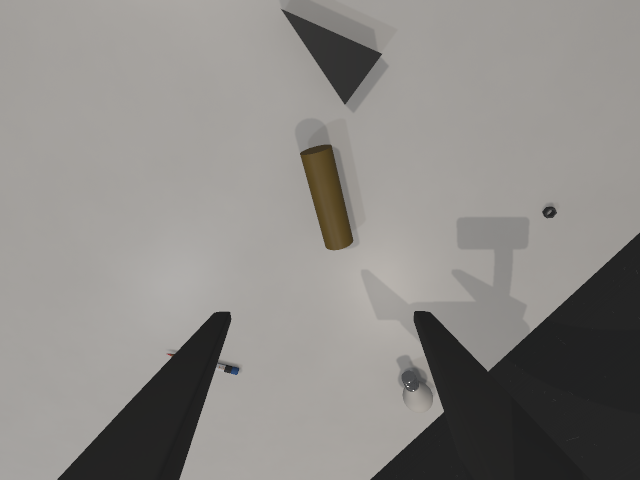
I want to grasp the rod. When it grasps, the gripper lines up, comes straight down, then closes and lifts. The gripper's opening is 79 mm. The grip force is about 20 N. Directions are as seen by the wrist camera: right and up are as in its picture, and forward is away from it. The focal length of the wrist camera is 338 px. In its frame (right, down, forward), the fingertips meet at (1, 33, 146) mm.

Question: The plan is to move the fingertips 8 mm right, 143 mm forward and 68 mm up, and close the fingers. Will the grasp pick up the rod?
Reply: No

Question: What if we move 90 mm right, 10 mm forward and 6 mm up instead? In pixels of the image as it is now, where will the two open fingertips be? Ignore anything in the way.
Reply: (431, 297) and (602, 296)

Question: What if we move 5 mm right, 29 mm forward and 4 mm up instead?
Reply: (255, 296) and (408, 296)
